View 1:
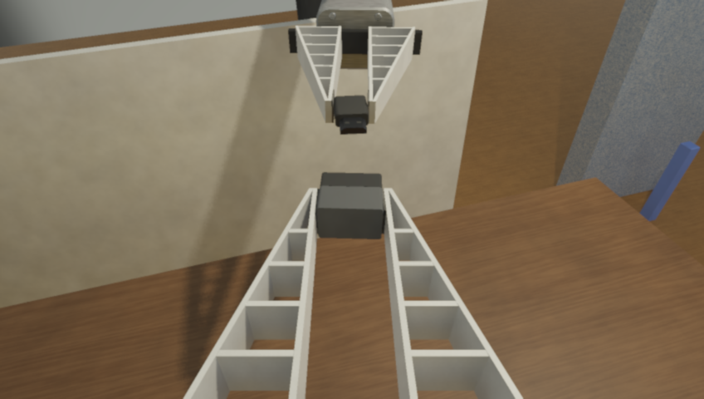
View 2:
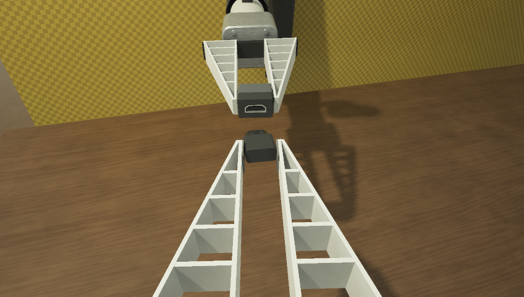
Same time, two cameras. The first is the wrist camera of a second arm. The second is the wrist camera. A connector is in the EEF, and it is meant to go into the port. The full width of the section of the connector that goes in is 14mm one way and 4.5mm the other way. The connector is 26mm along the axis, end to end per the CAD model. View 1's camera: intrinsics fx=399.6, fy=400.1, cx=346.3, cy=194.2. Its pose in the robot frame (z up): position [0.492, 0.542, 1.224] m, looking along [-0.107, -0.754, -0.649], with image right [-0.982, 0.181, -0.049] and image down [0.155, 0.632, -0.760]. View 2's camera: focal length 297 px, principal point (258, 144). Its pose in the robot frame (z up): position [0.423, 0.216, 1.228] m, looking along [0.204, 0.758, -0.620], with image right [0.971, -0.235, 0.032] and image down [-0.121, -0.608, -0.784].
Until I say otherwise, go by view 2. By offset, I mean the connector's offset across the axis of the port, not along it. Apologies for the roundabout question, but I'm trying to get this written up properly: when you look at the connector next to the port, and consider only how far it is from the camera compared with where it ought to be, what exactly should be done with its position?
Move it farther from the camera
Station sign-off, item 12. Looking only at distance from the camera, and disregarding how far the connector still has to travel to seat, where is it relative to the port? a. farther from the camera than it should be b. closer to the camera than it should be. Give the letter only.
b
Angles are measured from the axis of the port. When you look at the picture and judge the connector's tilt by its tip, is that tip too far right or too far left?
The tip is too far left.
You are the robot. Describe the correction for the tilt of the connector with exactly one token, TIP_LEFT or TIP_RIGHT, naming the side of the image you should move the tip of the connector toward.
TIP_RIGHT
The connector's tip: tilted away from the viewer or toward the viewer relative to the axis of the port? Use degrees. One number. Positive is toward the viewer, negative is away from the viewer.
-7
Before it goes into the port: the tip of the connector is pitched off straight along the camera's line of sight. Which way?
Away from the lens
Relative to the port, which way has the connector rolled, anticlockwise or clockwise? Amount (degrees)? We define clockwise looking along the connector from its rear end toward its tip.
0 degrees
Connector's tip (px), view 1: (353, 131)
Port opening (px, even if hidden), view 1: (351, 187)
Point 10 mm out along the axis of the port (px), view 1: (352, 174)
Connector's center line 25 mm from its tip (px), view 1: (349, 103)
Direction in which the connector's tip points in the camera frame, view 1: [0.08, 0.73, -0.68]
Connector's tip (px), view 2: (255, 132)
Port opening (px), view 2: (255, 108)
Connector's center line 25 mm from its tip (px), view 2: (261, 154)
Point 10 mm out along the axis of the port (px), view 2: (255, 116)
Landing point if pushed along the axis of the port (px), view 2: (255, 101)
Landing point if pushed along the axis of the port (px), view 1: (351, 176)
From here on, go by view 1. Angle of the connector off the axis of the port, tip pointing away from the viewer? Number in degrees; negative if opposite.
7
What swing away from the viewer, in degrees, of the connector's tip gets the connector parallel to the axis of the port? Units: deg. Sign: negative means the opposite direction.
-7
